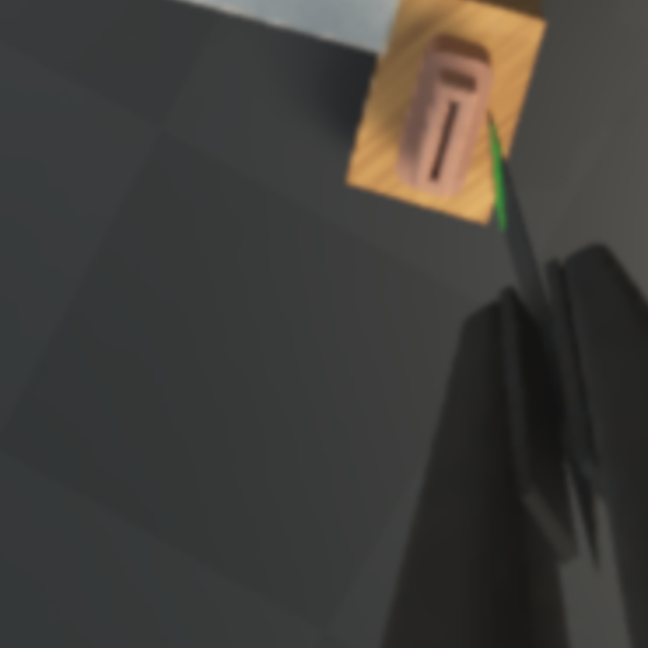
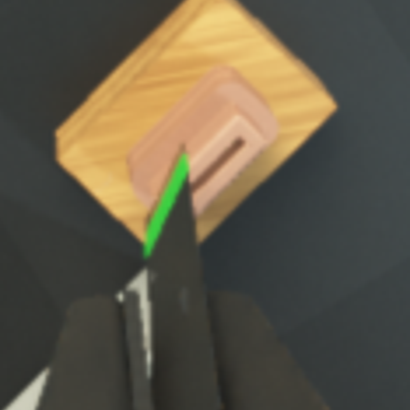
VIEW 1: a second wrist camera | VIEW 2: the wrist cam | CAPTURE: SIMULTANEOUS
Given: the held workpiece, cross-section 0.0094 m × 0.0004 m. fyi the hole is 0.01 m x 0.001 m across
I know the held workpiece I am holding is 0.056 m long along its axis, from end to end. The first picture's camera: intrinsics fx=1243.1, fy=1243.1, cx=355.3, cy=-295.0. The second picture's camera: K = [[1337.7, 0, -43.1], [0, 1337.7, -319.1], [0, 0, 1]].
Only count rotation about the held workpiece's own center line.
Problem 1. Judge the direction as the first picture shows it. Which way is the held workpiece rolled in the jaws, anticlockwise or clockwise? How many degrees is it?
Clockwise, 29 degrees

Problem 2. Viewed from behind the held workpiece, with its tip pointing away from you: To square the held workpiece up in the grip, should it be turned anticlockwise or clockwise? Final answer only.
Anticlockwise

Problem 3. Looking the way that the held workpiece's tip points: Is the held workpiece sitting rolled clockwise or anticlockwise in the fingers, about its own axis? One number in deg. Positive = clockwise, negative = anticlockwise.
29

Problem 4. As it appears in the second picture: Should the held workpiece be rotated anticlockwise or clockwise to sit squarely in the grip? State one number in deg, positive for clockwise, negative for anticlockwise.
-29
